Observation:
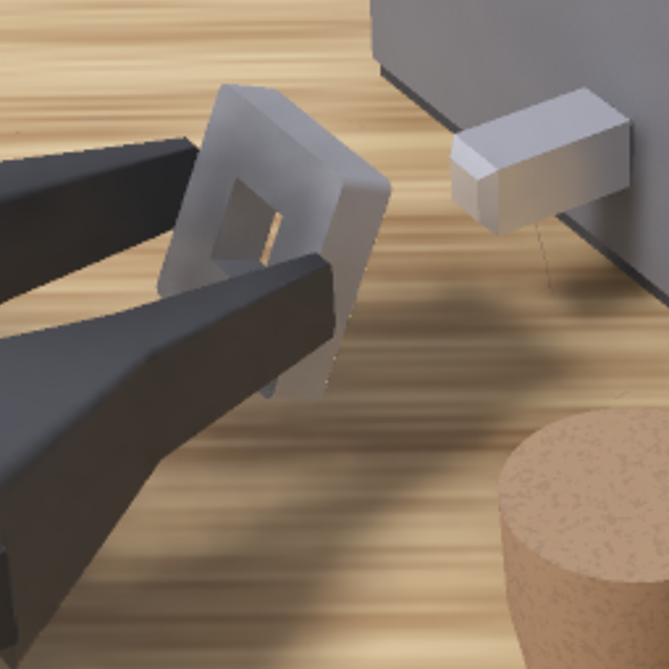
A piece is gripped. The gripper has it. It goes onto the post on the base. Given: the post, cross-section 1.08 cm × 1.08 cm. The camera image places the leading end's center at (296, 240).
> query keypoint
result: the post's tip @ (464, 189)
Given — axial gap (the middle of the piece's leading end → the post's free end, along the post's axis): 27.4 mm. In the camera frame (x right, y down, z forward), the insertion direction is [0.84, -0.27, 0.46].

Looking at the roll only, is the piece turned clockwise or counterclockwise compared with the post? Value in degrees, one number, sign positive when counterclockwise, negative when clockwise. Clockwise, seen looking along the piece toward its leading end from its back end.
2

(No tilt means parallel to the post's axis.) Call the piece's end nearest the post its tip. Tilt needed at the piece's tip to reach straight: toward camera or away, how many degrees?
Toward, 15°

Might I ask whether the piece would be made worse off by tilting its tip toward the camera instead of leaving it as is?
No

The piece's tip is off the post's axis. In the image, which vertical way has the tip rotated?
Down

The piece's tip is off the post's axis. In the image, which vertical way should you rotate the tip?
Up

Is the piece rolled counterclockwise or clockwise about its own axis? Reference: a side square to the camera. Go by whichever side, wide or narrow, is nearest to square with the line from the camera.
clockwise

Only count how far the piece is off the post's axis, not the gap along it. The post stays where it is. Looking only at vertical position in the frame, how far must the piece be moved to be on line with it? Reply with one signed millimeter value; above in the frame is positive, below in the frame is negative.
-1.4 mm

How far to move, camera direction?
3.4 mm away from the camera.
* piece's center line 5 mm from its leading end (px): (265, 239)
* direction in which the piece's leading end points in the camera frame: [0.78, 0.11, 0.61]
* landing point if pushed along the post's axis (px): (471, 176)
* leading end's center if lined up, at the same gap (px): (290, 254)
